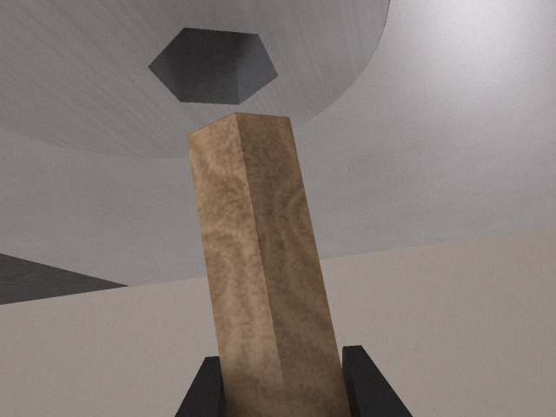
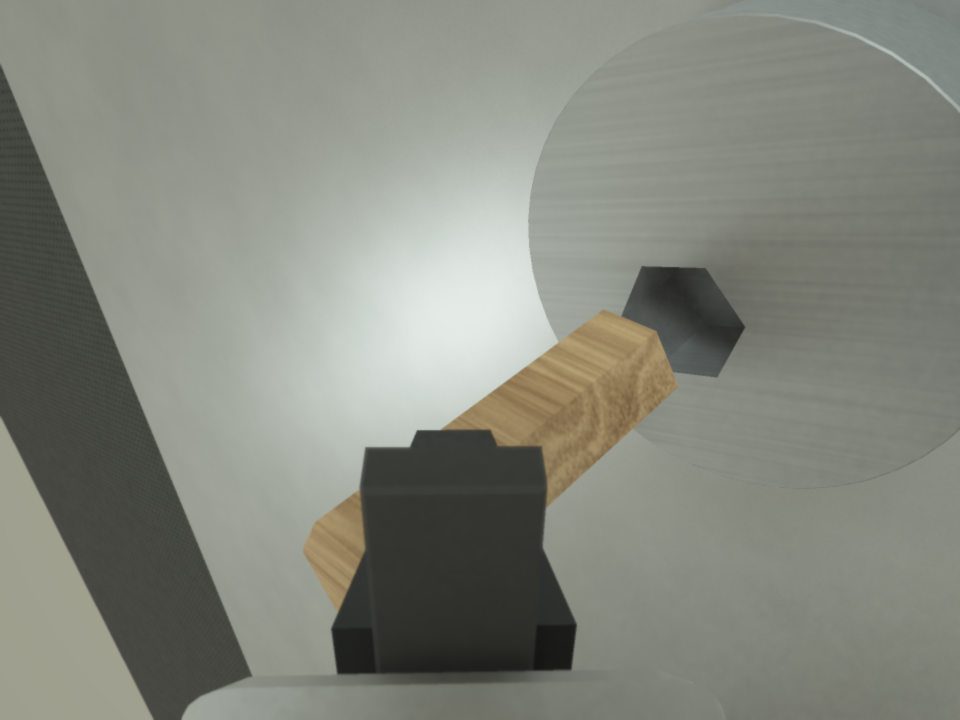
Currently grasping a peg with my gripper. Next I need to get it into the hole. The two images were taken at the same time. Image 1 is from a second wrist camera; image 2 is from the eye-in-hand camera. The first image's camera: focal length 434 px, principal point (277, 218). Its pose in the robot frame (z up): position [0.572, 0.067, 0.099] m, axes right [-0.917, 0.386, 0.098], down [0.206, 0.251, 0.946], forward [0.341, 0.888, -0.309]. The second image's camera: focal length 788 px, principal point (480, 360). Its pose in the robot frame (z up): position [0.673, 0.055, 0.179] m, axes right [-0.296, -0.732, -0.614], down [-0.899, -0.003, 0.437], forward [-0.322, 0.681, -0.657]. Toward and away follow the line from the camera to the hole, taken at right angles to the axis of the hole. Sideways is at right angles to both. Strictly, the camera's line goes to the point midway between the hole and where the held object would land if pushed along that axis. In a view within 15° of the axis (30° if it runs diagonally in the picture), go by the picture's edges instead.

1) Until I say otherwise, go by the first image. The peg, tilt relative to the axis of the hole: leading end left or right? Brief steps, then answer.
Leading end at (240, 136)
50 mm back along its center line: (281, 366)
If it were straight, that would be at (259, 371)
The difference has a component of 23.4 px right
At about 5.14 px/mm, that's 23.4 / 5.14 = 4.6 mm
Its tail end leans asin(4.6 / 50) = 5° that way, so its leading end points left
Answer: Left
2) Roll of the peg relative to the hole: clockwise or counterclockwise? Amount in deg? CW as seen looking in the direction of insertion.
16 degrees clockwise
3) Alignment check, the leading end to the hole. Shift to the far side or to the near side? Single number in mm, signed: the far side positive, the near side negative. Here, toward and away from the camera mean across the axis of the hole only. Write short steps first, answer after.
The first image: leading end at (240, 136), hole at (215, 71)
The second image: leading end at (627, 361), hole at (679, 322)
Let g be the gap along the axis, d the offset away from the first image's camera, and s the offset to the right in the first image
s ≈ 4.6 mm
In the first image it looks 13.9 mm out along the axis: 0.8 g + 0.6 d - 0.02 s = 13.9
In the second image it looks -1.2 mm across the axis (down is positive): -0.88 d + 0.47 s = -1.2
Solving: g = 14.6 mm, d = 3.8 mm
Answer: -3.8
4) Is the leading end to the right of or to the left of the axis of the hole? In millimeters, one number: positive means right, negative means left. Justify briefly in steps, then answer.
Leading end at (240, 136), hole at (215, 71)
Gap along the axis ≈ 14.8 mm
Pushed straight in, it lands at (236, 80)
Its miss has a component of 19.9 px right
Scale that way ≈ 4.35 px/mm
Offset = 19.9 / 4.35 = 4.6 mm
Answer: +4.6
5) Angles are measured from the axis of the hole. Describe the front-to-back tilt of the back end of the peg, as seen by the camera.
Leaning away from the camera
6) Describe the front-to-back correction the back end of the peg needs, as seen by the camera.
Leaning toward the camera
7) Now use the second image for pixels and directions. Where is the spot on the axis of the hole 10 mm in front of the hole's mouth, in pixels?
(658, 341)
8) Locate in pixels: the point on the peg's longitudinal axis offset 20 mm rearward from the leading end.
(569, 409)
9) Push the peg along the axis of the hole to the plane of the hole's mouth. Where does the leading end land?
(660, 332)
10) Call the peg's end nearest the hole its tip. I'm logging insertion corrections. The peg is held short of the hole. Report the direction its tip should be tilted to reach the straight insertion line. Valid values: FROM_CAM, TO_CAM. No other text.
FROM_CAM
